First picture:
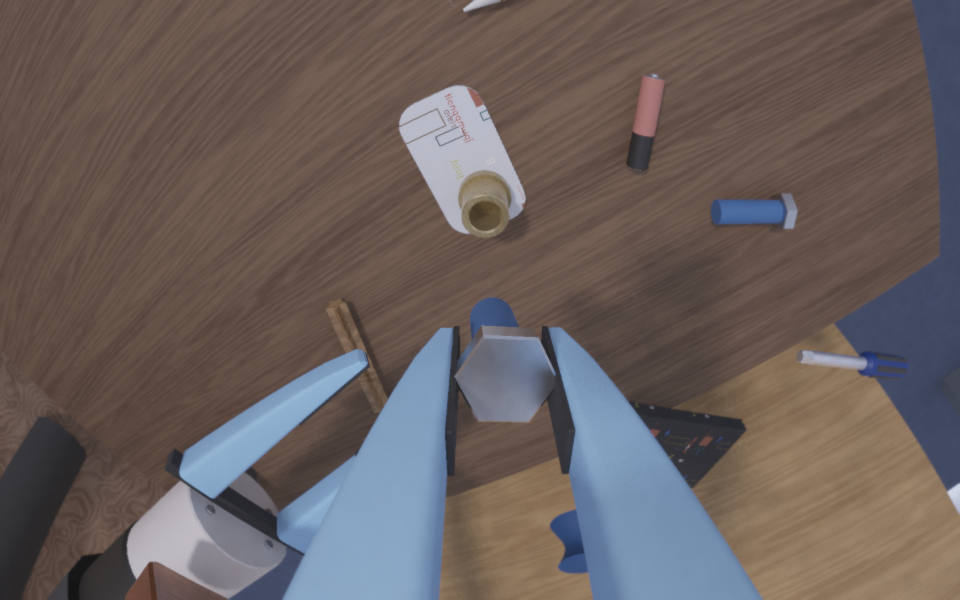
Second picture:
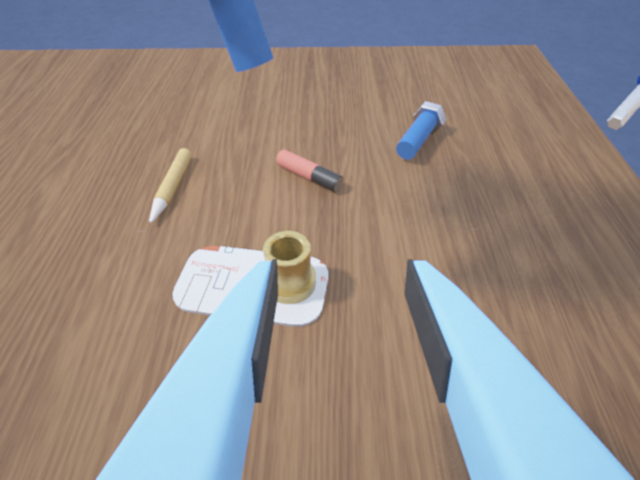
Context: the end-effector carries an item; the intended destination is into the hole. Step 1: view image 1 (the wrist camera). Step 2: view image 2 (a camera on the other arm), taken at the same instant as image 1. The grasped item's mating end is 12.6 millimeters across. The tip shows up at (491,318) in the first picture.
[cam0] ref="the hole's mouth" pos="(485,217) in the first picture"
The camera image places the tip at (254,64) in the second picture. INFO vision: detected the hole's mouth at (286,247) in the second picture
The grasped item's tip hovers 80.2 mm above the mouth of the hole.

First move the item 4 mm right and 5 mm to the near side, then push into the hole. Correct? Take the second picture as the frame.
No. Tilt the item's back end 15° right and 16° to the near side, pivoting on its tip. Then make that move, and guide it straight in.
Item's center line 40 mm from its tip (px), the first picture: (504,371)
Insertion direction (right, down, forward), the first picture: [0.00, -0.59, 0.81]
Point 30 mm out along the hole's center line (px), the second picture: (281,195)
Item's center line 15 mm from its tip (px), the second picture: (235,13)
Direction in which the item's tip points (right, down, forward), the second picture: [0.30, 0.81, 0.51]
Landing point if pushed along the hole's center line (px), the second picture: (275,240)
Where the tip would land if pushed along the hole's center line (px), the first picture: (486,203)
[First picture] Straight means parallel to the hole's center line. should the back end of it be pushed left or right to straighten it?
left
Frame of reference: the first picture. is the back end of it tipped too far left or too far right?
right
